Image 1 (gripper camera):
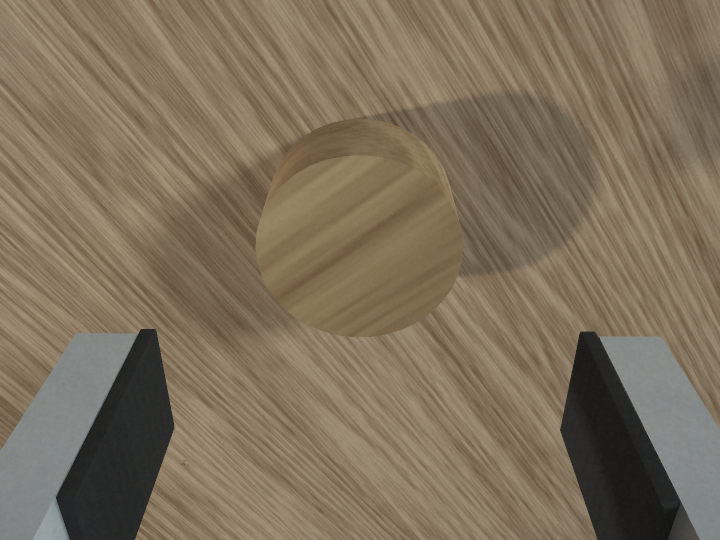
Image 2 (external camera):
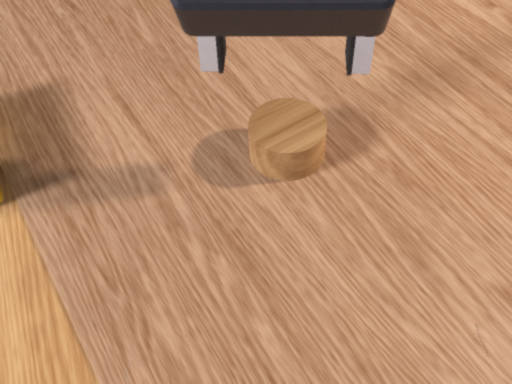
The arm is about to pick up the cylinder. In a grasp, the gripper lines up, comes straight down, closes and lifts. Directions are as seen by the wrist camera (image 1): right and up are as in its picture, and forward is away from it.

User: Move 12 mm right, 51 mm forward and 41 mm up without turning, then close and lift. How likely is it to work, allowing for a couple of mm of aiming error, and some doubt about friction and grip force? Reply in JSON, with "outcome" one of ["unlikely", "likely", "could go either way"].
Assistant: {"outcome": "unlikely"}

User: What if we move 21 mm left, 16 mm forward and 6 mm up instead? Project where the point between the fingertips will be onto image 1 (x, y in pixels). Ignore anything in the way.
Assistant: [247, 330]

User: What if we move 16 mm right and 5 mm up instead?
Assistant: [473, 350]

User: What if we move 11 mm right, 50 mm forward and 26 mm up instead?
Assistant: [414, 232]

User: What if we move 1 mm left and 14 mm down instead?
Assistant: [361, 474]

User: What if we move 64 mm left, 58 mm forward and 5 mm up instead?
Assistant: [100, 318]

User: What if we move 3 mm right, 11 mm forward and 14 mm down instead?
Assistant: [384, 454]

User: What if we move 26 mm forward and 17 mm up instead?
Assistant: [365, 271]

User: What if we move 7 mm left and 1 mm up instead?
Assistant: [319, 376]
